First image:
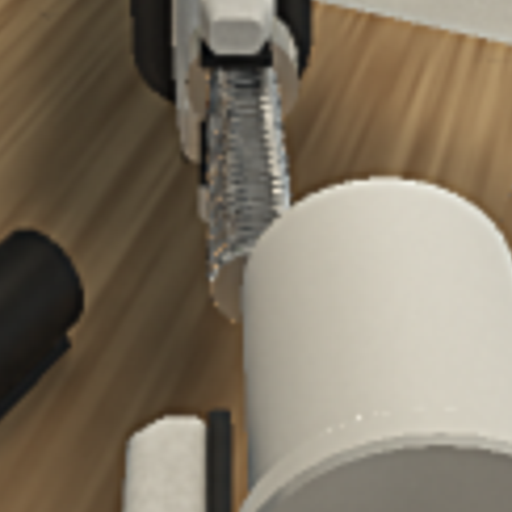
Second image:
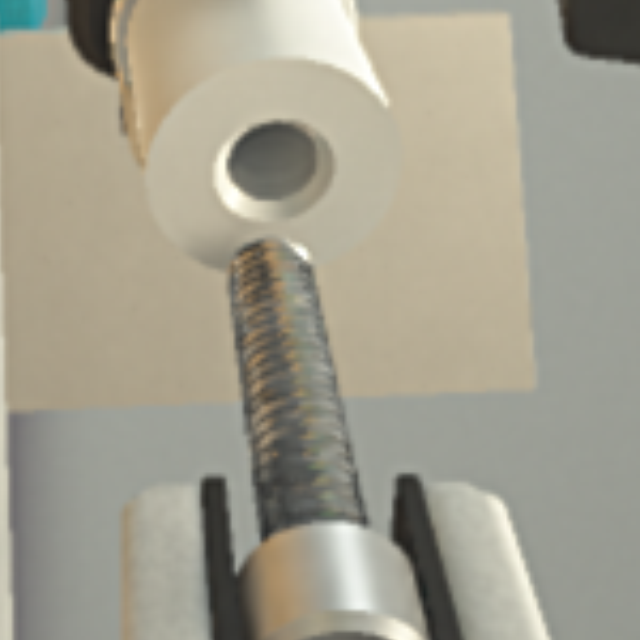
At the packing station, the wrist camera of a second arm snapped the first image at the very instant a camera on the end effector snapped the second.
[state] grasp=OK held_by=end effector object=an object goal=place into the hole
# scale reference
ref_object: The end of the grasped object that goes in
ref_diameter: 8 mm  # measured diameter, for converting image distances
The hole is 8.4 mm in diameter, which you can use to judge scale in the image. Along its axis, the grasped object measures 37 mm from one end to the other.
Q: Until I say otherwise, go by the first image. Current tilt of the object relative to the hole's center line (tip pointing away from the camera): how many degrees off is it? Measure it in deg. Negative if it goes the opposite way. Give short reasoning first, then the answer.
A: Tip at (254, 289)
30 mm back along its center line: (242, 87)
If it were straight, that would be at (244, 73)
The difference has a component of 14.2 px farther from the camera
At about 7.85 px/mm, that's 14.2 / 7.85 = 1.8 mm
Its tail end leans asin(1.8 / 30) = 3° that way, so its tip points closer to the camera
Answer: -3
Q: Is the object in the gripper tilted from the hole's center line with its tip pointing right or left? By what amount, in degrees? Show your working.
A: Tip at (254, 289)
30 mm back along its center line: (242, 87)
If it were straight, that would be at (244, 73)
The difference has a component of 3.3 px left
At about 9.22 px/mm, that's 3.3 / 9.22 = 0.4 mm
Its tail end leans asin(0.4 / 30) = 1° that way, so its tip points right
Answer: right, 1°
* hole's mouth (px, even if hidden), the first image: (378, 291)
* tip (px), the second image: (269, 270)
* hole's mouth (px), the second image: (274, 170)
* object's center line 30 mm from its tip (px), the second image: (322, 583)
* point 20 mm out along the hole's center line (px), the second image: (325, 342)
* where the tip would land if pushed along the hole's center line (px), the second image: (268, 267)
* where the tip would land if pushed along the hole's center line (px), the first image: (254, 292)
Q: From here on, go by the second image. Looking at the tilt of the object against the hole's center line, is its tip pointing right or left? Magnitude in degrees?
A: right, 3°
